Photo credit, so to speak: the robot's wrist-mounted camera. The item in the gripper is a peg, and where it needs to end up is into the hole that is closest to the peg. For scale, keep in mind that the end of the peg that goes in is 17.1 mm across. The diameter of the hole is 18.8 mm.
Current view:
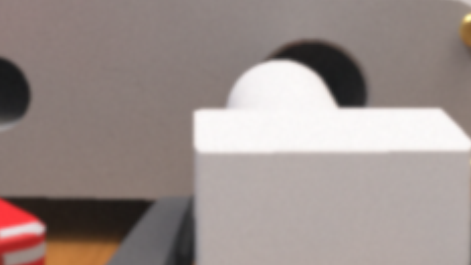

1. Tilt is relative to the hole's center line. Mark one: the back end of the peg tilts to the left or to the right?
right
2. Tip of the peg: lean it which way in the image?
Right
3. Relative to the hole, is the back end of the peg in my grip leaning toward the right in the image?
Yes
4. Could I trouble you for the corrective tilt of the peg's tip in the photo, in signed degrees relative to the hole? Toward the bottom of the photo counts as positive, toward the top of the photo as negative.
-4°
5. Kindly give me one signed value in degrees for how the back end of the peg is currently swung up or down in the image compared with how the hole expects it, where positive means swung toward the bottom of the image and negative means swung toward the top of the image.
-4°
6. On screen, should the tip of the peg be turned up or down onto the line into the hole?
up
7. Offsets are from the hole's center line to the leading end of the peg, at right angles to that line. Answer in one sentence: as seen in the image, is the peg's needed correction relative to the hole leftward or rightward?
Its needed correction is rightward.
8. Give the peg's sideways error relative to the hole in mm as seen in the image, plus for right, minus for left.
-5 mm
